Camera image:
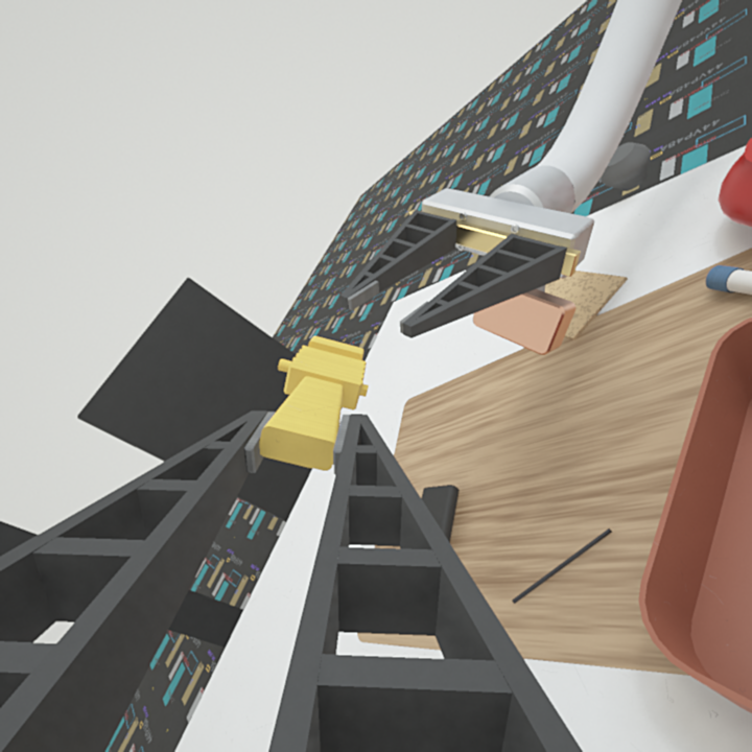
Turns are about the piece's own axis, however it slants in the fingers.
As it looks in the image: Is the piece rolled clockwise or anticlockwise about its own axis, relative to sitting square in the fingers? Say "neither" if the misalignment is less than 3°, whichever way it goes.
Clockwise
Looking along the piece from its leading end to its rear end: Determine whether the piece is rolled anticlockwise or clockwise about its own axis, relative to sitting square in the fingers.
Anticlockwise
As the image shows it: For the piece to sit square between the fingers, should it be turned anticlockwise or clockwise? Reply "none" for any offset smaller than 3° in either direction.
Anticlockwise
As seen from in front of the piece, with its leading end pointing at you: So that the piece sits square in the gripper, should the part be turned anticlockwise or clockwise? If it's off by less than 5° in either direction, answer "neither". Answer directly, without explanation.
Clockwise
